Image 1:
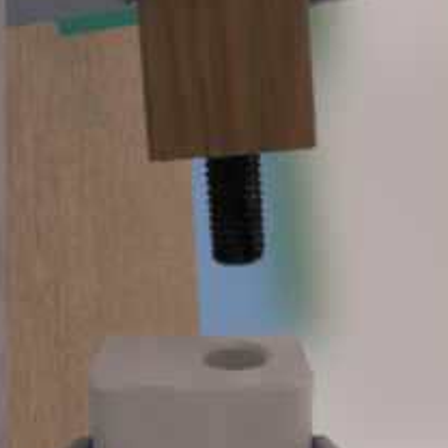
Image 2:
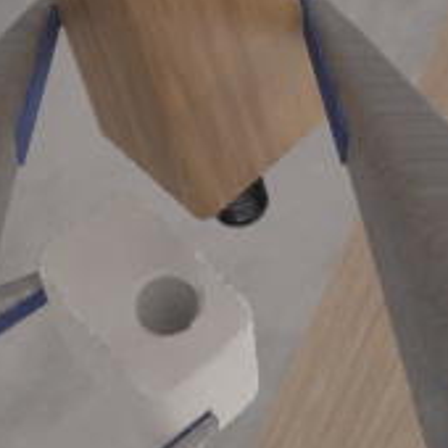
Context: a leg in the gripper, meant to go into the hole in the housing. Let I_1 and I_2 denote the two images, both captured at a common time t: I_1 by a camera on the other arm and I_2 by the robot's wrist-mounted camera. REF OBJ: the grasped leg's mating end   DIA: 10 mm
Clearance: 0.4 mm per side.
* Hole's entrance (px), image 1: (234, 354)
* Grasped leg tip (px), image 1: (238, 256)
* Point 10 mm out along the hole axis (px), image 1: (234, 299)
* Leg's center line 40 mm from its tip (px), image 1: (222, 18)
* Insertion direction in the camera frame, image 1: [0.00, 0.91, 0.42]
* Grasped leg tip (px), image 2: (239, 203)
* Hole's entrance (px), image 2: (166, 301)
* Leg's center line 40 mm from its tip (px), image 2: (185, 37)
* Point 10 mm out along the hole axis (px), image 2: (159, 267)
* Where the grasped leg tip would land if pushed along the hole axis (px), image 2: (244, 246)
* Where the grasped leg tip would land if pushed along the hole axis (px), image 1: (237, 320)

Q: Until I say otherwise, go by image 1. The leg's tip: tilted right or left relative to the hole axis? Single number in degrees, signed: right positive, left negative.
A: 4

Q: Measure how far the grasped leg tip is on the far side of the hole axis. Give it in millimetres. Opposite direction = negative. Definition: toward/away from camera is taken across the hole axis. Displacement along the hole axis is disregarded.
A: 16.7

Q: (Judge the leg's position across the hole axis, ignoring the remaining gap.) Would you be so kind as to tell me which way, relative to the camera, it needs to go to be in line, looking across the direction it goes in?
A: Toward the camera

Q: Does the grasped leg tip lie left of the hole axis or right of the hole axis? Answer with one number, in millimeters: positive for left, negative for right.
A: -0.6

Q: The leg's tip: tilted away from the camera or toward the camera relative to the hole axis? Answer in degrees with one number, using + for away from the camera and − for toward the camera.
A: 6

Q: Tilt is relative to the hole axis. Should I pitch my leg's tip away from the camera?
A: No.
